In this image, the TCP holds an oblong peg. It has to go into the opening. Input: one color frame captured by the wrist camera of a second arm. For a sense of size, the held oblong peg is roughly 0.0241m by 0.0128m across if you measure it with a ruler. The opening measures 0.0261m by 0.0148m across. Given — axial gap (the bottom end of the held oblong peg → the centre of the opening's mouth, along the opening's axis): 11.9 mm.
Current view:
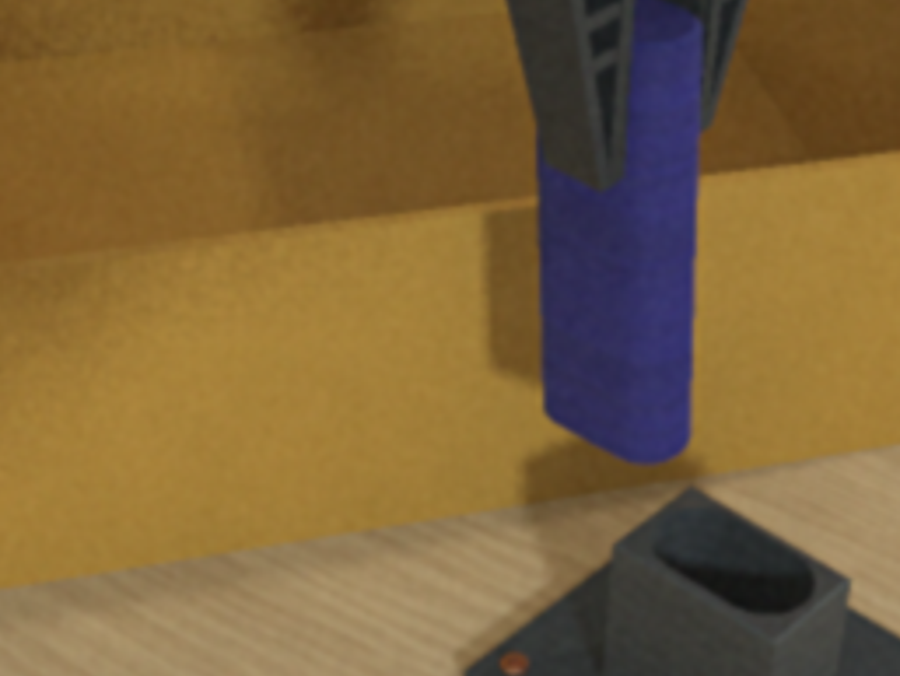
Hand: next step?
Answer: Swing the oblong peg's back end 3.2 degrees right, pivoting on its tip. Shift the oblong peg 18.4 mm right and 13.2 mm toward the camera. Then push it straight in.
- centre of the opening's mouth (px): [731, 559]
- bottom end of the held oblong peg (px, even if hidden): [615, 425]
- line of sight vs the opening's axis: 47.6 degrees
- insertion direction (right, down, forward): [-0.04, 0.77, 0.64]
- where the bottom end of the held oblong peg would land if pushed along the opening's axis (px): [611, 487]
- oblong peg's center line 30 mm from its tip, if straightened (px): [627, 253]
